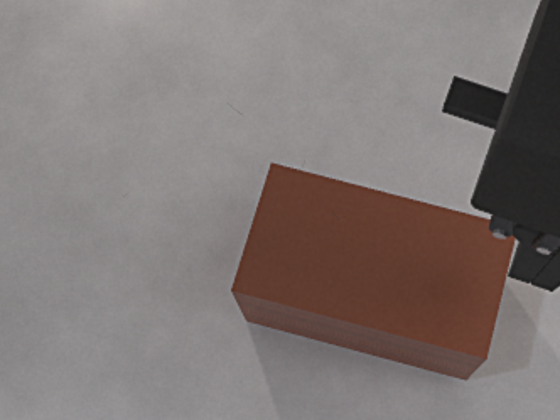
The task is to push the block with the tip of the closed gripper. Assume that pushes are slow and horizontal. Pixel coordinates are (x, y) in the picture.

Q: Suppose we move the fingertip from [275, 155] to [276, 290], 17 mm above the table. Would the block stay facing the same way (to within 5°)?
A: No.
